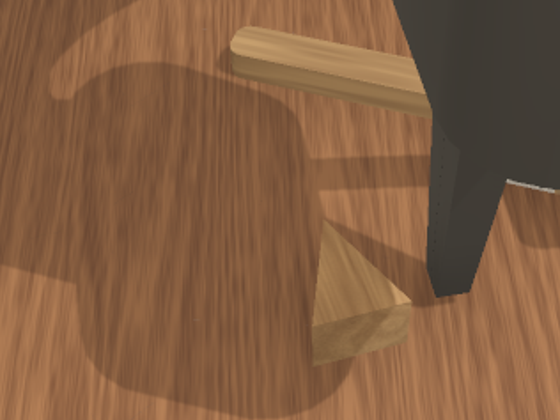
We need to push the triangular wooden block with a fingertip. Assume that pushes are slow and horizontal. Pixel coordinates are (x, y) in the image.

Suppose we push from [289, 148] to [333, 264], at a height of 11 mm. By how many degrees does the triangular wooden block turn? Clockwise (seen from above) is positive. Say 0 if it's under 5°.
0
